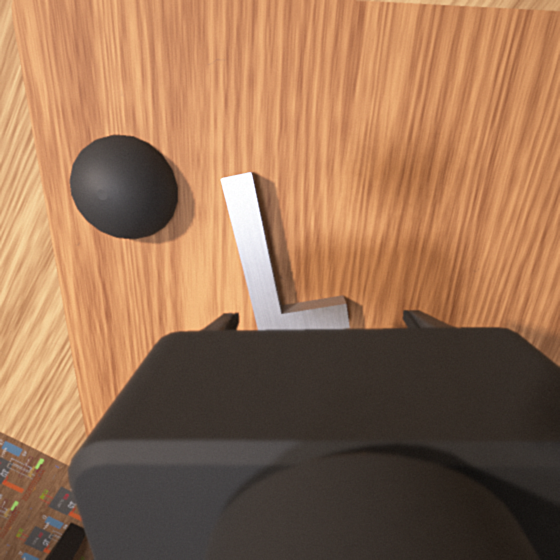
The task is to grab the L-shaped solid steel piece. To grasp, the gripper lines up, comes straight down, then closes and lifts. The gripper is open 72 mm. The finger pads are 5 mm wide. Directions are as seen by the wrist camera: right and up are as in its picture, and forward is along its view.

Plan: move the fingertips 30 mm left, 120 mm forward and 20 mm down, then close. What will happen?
A finger hits the L-shaped solid steel piece on the way in.

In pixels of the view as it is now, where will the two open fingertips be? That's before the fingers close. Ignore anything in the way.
(219, 325) and (310, 324)

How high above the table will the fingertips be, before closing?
9 mm

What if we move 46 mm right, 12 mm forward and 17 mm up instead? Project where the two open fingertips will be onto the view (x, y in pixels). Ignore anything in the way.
(338, 279) and (491, 276)

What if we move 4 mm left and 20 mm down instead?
(230, 362) and (393, 360)

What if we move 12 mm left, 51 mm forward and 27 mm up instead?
(228, 262) and (350, 259)

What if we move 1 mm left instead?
(236, 316) and (399, 314)

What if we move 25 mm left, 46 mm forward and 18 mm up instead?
(205, 278) and (330, 275)

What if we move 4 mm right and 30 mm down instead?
(247, 383) and (410, 382)

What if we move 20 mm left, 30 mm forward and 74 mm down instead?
(208, 448) and (344, 448)

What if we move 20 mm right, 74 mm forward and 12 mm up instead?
(282, 286) and (393, 284)
